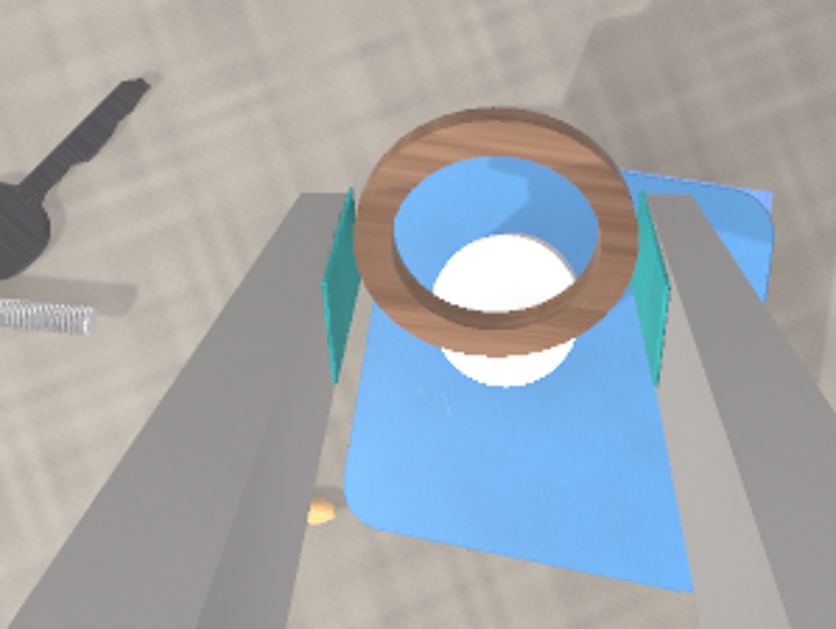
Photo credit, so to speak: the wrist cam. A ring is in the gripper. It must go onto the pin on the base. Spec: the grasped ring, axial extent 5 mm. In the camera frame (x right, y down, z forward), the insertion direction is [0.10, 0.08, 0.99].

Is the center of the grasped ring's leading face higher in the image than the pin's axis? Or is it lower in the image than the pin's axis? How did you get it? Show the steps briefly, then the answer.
Leading end at (496, 230), pin at (504, 310)
Gap along the axis ≈ 14.9 mm
Pushed straight on, it lands at (504, 229)
Its miss has a component of 80.5 px up in the image
Scale that way ≈ 5.8 px/mm
Offset = 80.5 / 5.8 = 13.9 mm
=> Higher
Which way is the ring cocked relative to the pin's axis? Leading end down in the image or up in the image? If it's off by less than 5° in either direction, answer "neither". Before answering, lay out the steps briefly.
Leading end at (496, 230)
10 mm back along its center line: (495, 268)
If it were straight, that would be at (489, 231)
The difference has a component of 37.2 px down in the image
At about 6.83 px/mm, that's 37.2 / 6.83 = 5.4 mm
Its tail end leans asin(5.4 / 10) = 33° that way, so its leading end points up in the image
=> Up
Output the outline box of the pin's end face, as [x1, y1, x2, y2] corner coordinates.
[431, 235, 579, 386]
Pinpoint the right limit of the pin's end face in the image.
(579, 311)
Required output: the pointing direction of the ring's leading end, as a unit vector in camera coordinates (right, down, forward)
[0.01, -0.47, 0.88]
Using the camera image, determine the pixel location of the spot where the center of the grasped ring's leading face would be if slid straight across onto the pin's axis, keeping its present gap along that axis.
(496, 319)
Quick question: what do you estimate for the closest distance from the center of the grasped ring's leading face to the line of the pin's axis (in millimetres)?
13.9
